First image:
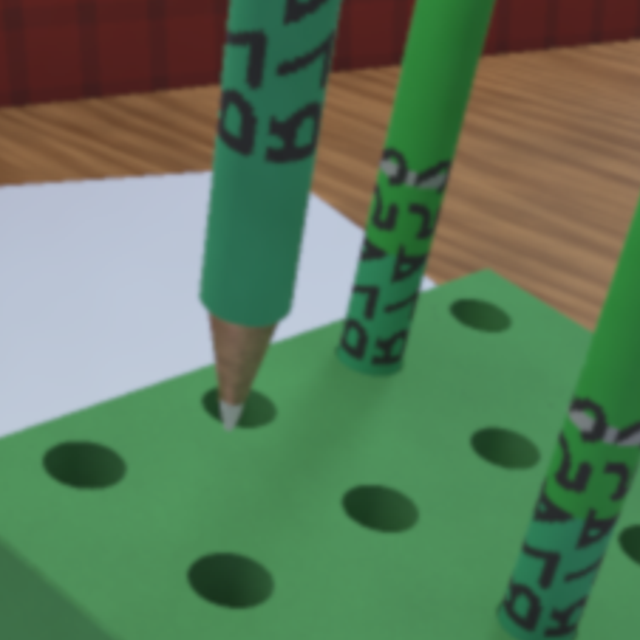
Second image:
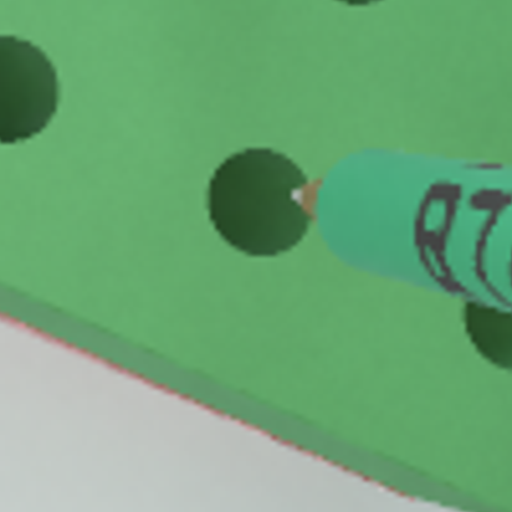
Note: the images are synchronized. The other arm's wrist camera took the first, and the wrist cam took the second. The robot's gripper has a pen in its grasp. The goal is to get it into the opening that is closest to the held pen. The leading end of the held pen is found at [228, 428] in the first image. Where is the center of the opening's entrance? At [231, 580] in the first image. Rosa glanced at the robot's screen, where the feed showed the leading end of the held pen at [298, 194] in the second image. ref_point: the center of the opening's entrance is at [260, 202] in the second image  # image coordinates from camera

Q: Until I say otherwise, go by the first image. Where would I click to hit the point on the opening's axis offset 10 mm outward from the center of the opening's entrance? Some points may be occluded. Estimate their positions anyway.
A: [244, 512]
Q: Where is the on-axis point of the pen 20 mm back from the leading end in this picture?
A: [249, 274]
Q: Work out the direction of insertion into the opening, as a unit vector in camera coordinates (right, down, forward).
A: [-0.24, 0.77, 0.60]
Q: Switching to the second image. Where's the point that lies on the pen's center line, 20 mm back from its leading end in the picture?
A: [392, 213]
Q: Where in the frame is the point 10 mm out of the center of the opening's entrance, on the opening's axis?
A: [298, 200]
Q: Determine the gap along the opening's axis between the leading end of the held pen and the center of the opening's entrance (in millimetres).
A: 20.0
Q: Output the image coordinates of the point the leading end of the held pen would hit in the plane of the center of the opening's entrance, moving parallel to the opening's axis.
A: [222, 199]
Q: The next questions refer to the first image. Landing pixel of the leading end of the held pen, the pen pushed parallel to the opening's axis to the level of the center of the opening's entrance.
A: [203, 567]
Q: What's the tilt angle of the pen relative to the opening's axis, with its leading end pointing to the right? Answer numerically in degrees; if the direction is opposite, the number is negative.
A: 2
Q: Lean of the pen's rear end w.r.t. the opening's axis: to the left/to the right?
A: left
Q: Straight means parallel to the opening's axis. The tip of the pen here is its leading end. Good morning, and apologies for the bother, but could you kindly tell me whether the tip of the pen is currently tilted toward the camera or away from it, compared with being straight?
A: Away
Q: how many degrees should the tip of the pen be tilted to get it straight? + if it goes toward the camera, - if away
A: +5°
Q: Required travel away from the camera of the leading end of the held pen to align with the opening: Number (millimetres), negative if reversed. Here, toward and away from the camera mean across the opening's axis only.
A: -1.3
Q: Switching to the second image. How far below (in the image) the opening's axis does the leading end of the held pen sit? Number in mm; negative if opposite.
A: -0.5
